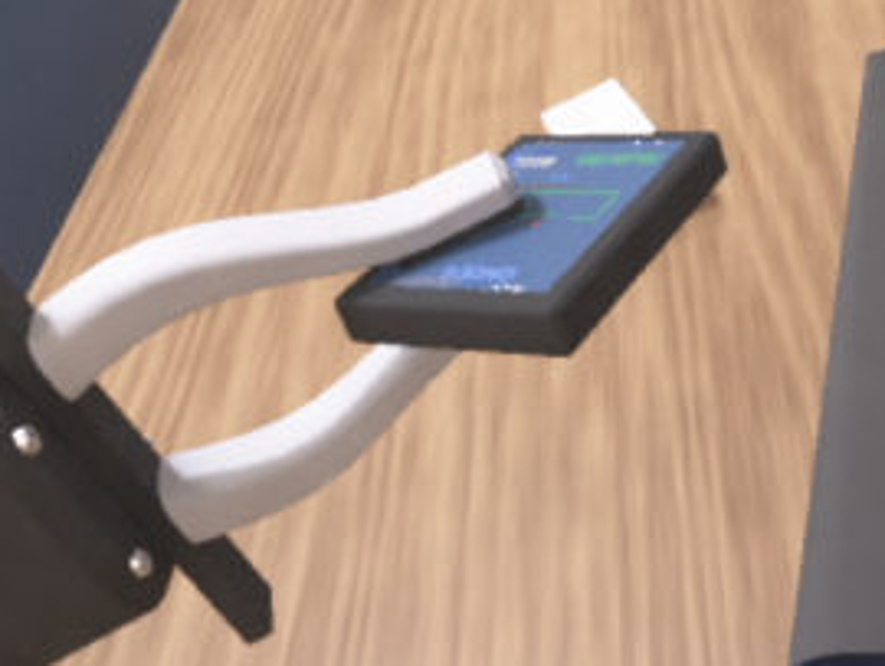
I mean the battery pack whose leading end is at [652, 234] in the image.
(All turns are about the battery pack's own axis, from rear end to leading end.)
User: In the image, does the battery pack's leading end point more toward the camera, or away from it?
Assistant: toward
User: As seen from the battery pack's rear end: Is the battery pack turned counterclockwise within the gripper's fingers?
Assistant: yes
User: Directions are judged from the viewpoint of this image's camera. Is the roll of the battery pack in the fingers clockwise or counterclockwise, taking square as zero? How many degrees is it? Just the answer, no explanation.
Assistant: clockwise, 10 degrees
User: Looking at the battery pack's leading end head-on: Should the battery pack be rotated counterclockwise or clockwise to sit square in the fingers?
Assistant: counterclockwise
